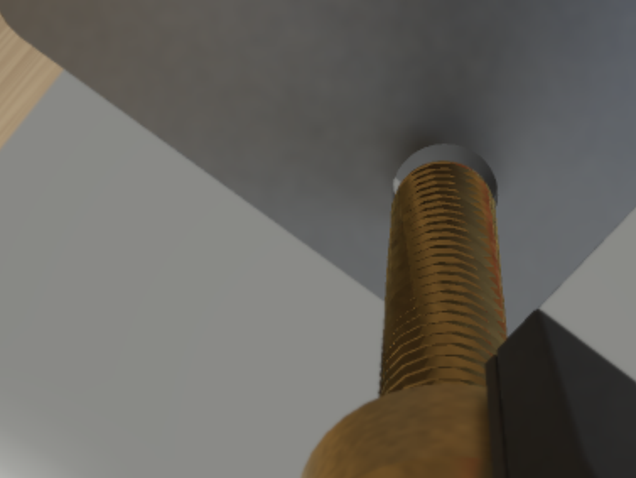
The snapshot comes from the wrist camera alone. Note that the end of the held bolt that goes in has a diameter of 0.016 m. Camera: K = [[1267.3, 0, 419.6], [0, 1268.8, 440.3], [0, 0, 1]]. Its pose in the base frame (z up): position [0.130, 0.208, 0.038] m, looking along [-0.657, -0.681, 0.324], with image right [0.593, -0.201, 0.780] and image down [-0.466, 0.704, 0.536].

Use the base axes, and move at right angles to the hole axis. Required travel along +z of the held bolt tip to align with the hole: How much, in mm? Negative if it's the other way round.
0
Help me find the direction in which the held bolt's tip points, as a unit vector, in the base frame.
[-0.29, -0.96, -0.01]
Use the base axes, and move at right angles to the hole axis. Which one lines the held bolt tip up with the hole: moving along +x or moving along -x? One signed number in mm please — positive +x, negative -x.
0
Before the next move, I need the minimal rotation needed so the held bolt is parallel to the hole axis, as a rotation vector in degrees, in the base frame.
[-1, 0, 0]
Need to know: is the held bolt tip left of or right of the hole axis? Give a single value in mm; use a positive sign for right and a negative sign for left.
0
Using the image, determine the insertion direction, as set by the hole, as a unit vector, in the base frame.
[-0.29, -0.96, 0.00]
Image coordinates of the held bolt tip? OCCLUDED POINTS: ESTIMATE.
(443, 207)
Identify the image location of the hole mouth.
(444, 195)
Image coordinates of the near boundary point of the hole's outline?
(445, 143)
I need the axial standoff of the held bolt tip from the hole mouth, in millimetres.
5 mm
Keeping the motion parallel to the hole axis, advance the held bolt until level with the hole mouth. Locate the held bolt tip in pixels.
(443, 194)
